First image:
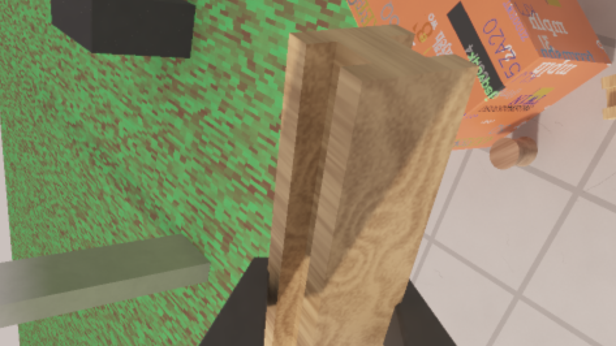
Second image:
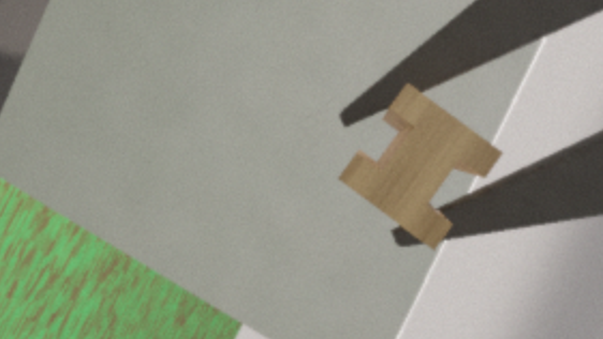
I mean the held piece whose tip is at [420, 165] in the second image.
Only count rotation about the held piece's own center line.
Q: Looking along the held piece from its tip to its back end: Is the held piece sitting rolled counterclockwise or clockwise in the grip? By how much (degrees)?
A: counterclockwise, 29 degrees

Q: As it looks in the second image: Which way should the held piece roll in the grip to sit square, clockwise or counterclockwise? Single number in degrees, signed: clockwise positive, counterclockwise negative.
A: 29
